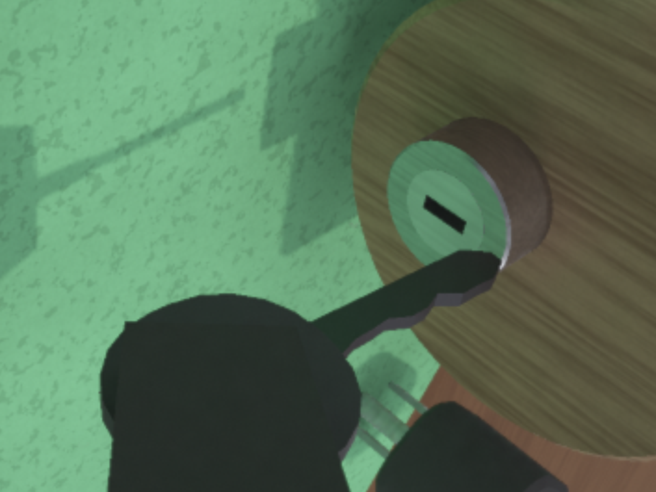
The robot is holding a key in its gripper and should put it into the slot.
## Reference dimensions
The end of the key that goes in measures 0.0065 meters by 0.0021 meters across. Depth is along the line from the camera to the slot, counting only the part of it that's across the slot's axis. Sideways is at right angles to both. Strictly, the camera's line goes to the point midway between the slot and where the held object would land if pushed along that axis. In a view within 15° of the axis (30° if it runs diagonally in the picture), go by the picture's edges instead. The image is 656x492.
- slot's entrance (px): (444, 214)
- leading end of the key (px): (494, 262)
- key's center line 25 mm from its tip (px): (339, 339)
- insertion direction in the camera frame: [0.76, -0.41, 0.50]
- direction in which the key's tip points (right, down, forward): [0.83, -0.35, 0.44]
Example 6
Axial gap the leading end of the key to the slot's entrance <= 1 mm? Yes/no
no
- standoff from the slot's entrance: 4.4 mm
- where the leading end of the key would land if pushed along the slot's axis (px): (516, 248)
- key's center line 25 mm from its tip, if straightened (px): (355, 353)
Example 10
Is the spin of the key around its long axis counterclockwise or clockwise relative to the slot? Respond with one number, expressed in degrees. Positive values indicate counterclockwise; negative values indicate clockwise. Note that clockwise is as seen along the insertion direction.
0
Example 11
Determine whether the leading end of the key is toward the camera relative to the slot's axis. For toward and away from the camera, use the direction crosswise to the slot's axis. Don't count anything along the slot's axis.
yes
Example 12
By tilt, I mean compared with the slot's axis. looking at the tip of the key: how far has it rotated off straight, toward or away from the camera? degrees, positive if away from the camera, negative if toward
-3°
